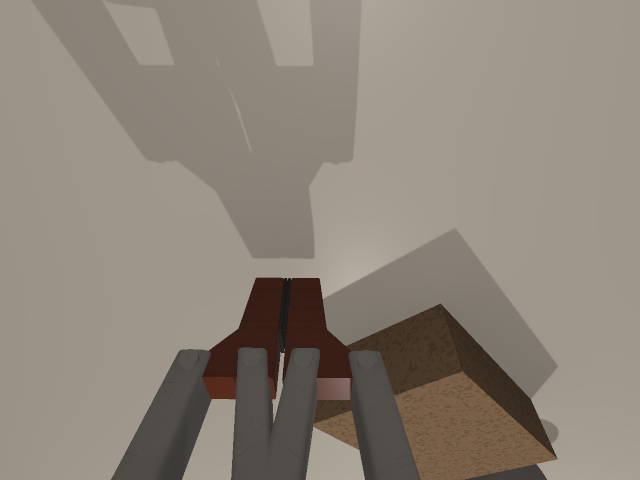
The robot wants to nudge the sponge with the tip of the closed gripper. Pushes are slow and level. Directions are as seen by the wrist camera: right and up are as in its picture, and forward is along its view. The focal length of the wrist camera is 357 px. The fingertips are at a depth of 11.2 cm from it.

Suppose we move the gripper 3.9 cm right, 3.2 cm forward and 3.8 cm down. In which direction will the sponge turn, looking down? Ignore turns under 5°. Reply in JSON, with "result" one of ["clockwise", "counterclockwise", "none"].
{"result": "none"}

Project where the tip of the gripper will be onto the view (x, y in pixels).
(391, 372)

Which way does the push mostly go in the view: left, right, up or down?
right
